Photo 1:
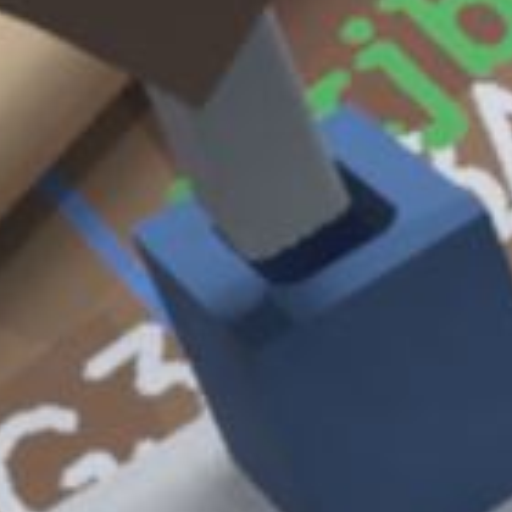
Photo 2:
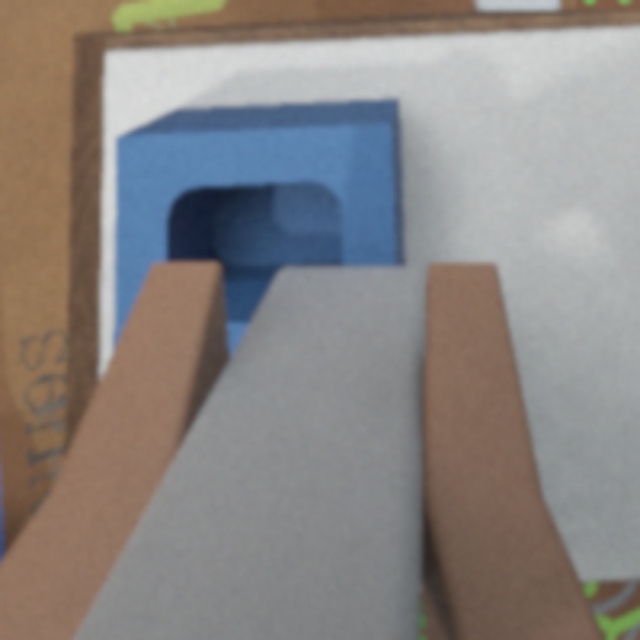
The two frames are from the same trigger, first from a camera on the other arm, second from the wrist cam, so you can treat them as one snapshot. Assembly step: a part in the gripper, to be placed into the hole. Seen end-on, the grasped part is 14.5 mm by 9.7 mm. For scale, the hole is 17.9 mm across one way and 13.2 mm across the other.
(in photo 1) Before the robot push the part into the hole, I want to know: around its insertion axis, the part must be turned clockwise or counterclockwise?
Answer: Counterclockwise

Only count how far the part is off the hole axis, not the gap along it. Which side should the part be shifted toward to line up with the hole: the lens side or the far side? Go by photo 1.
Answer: the far side
